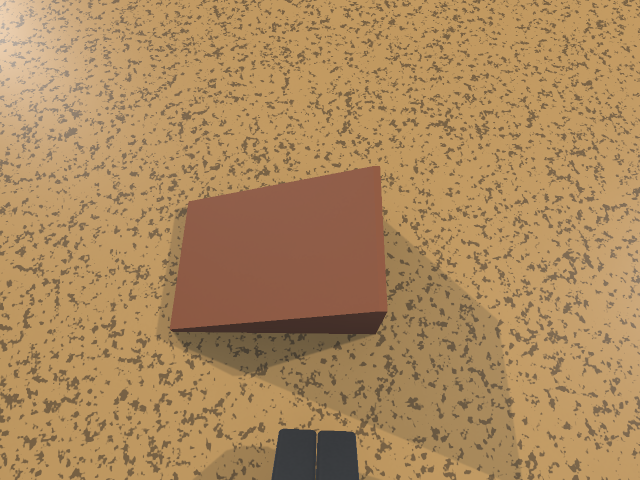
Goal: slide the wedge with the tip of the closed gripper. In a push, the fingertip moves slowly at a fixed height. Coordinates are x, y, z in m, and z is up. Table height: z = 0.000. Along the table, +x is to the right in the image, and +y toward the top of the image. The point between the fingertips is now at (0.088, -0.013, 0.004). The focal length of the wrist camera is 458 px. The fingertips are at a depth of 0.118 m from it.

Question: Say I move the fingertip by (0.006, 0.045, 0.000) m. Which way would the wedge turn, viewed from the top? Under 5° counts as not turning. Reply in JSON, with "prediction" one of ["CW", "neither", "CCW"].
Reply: {"prediction": "CCW"}

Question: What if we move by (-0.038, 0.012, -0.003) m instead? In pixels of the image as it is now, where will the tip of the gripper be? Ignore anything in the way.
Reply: (179, 397)
